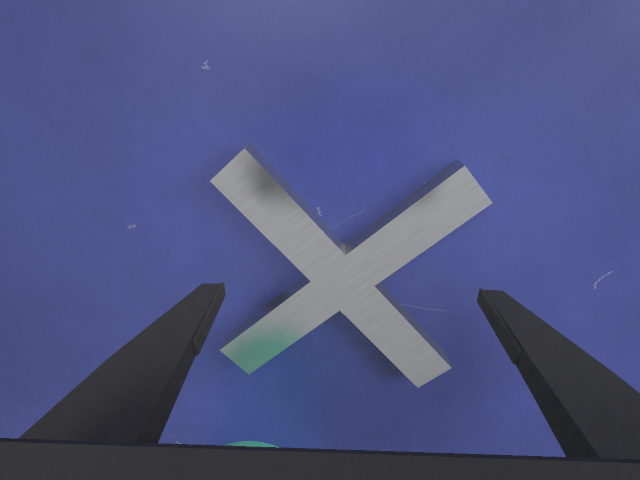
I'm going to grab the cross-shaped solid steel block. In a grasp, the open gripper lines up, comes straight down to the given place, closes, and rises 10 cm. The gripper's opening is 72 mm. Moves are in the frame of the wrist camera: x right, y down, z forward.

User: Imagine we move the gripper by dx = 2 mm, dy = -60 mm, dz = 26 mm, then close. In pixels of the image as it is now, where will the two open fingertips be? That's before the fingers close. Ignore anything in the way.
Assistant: (248, 110) and (454, 112)

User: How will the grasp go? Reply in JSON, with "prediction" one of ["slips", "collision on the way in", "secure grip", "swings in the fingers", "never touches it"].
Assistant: {"prediction": "never touches it"}

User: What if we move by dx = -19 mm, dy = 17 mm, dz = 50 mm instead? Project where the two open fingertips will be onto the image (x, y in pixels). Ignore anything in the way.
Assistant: (206, 315) and (382, 320)

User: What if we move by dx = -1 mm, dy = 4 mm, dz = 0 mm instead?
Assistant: (220, 302) and (473, 309)

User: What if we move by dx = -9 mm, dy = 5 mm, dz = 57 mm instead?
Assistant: (234, 283) and (403, 287)
